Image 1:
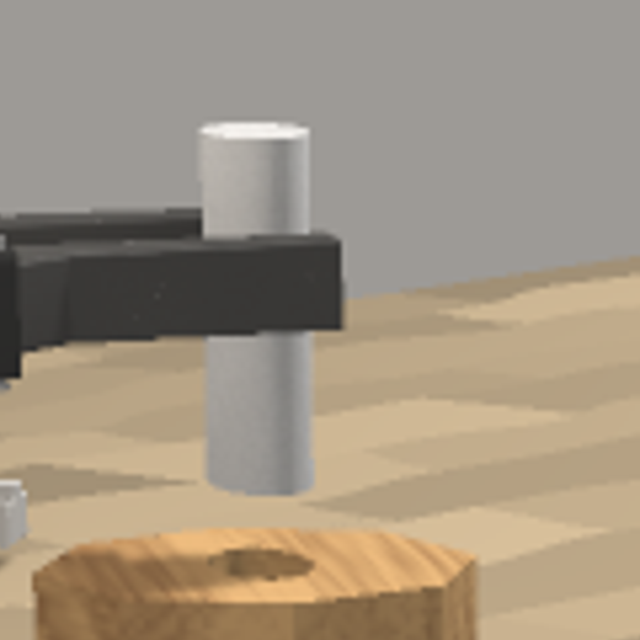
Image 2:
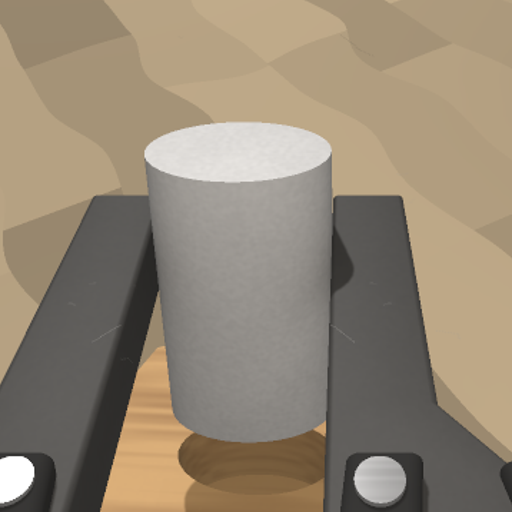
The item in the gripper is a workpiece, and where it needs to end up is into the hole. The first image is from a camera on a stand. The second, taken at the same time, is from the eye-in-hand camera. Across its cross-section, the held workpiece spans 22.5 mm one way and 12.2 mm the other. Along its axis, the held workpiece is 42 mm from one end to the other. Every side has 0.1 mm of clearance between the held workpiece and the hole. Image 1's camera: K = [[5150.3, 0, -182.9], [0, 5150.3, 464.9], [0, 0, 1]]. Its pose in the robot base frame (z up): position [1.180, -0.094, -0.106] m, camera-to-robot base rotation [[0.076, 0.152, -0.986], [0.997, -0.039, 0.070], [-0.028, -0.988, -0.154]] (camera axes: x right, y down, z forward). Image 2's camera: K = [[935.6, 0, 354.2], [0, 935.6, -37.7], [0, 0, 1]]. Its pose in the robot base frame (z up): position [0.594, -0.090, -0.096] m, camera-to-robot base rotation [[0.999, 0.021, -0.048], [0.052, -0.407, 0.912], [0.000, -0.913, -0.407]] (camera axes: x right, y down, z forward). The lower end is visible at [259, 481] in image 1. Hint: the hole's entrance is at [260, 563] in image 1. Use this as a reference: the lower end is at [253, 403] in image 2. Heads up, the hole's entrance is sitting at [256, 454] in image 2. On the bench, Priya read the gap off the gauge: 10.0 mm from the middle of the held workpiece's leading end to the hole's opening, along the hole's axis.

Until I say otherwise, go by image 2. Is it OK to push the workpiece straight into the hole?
Not yet. Twist the workpiece 3° clockwise, as seen from its tail end. Then slide it straight in.

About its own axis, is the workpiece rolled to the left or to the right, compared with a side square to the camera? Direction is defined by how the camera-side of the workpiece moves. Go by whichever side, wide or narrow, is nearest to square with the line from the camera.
left
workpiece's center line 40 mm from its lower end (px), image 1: [254, 149]
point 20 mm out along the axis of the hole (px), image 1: [258, 398]
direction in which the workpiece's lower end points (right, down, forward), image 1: [0.03, 0.99, 0.15]
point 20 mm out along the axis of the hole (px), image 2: [250, 350]
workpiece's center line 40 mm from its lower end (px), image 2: [239, 165]
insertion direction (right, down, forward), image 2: [0.00, 0.91, 0.41]
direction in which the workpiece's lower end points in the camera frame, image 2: [0.00, 0.91, 0.41]
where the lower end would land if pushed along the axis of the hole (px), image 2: [256, 454]
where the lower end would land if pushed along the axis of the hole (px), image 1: [260, 563]
